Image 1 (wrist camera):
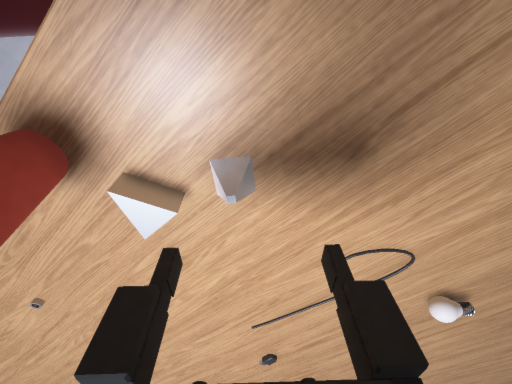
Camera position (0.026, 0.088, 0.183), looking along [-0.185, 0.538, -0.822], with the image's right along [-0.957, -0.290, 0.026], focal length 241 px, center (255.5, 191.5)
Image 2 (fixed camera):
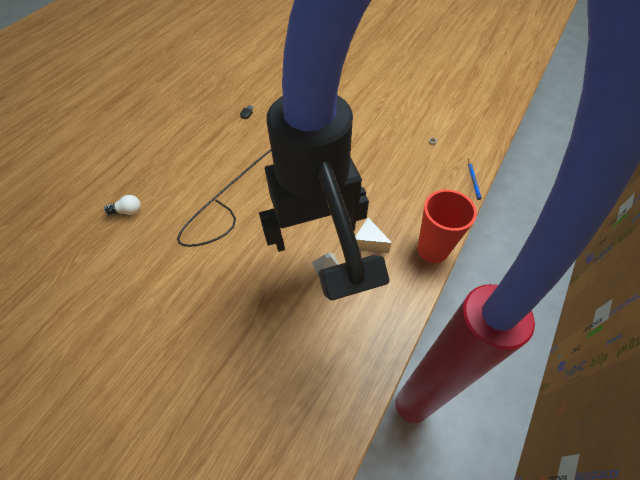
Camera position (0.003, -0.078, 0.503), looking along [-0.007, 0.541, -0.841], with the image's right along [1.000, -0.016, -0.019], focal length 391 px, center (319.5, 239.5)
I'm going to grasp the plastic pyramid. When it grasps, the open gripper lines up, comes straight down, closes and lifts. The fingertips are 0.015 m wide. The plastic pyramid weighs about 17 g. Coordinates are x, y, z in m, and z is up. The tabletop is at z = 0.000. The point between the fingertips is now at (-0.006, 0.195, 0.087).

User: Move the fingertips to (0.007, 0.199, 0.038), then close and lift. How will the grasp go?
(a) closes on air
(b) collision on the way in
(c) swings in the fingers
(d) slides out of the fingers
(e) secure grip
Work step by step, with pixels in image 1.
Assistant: Open fingertips: (177, 205) and (288, 203)
Their height above the table: 0.038 m
Way in: clear.
Between the pads: nothing. They close 0.003 m short of it.
Answer: a
